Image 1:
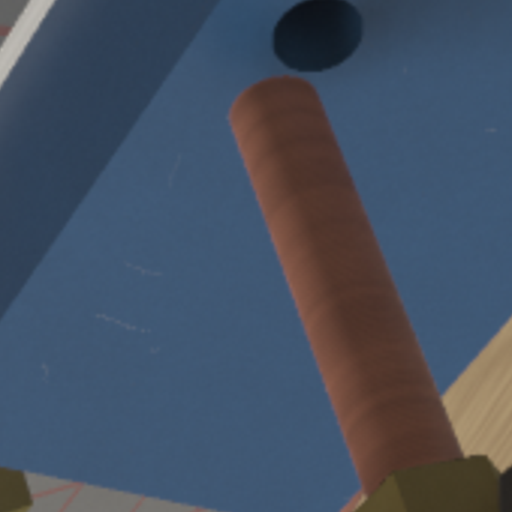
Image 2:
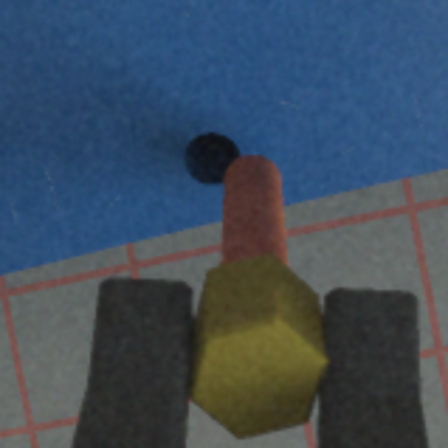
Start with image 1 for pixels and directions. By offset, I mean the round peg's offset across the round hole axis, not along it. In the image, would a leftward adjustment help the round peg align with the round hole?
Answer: No

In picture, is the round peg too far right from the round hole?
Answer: No

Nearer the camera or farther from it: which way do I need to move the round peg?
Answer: Nearer the camera.

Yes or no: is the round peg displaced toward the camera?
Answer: No

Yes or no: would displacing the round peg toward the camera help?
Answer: Yes

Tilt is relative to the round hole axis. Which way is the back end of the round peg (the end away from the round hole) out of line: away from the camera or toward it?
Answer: Away from the camera
